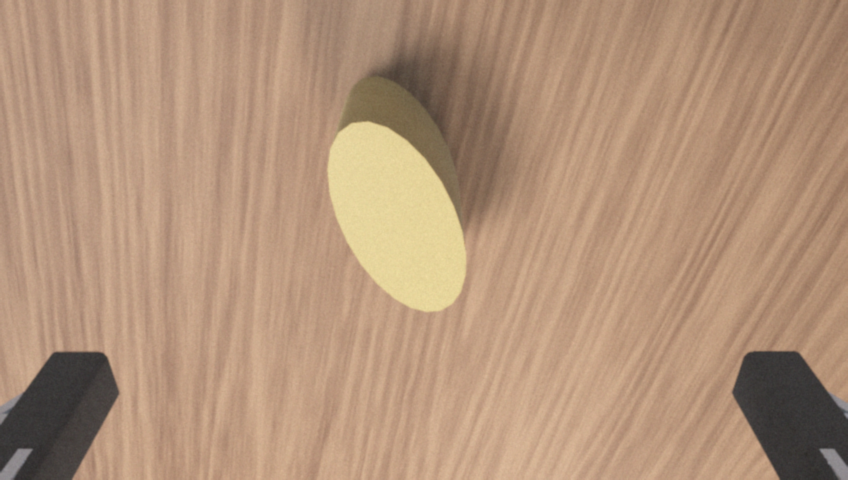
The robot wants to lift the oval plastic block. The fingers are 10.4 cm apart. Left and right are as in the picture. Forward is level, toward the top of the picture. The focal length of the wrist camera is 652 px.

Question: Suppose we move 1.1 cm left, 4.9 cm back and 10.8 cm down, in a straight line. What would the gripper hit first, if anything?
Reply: Nothing
